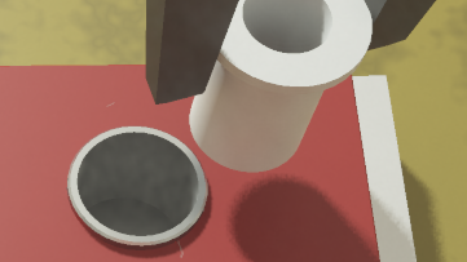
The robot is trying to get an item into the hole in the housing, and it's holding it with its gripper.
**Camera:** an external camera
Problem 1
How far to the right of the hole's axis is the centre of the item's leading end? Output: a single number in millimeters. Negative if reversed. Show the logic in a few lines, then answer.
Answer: Lower end at (245, 124), hole at (137, 183)
Gap along the axis ≈ 10.2 mm
Pushed straight in, it lands at (235, 157)
Its miss has a component of 88.7 px to the right
Scale that way ≈ 6.13 px/mm
Offset = 88.7 / 6.13 = 14.5 mm
Answer: 14.5

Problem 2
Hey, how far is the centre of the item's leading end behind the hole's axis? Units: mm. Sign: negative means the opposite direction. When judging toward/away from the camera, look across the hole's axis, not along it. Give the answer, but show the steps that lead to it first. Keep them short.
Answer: Lower end at (245, 124), hole at (137, 183)
Gap along the axis ≈ 10.2 mm
Pushed straight in, it lands at (235, 157)
Its miss has a component of 47.7 px away from the viewer
Scale that way ≈ 5.15 px/mm
Offset = 47.7 / 5.15 = 9.3 mm
Answer: 9.3

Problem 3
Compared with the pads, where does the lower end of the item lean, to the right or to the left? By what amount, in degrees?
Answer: Left, 5°

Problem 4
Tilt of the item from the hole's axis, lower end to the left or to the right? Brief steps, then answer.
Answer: Lower end at (245, 124)
20 mm back along its center line: (273, 51)
If it were straight, that would be at (267, 52)
The difference has a component of 6.2 px to the right
At about 6.85 px/mm, that's 6.2 / 6.85 = 0.9 mm
Its upper end leans asin(0.9 / 20) = 3° that way, so its lower end points to the left
Answer: Left

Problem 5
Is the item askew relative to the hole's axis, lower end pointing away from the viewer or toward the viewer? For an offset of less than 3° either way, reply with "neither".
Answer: neither

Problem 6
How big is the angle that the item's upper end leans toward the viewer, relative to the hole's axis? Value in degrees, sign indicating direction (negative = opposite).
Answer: -1

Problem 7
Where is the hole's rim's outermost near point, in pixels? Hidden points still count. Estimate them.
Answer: (124, 234)

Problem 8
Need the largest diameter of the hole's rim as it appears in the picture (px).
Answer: 122 px

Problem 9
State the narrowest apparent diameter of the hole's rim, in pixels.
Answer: 103 px

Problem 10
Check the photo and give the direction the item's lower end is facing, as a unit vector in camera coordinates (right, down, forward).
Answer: [-0.02, 0.48, 0.88]
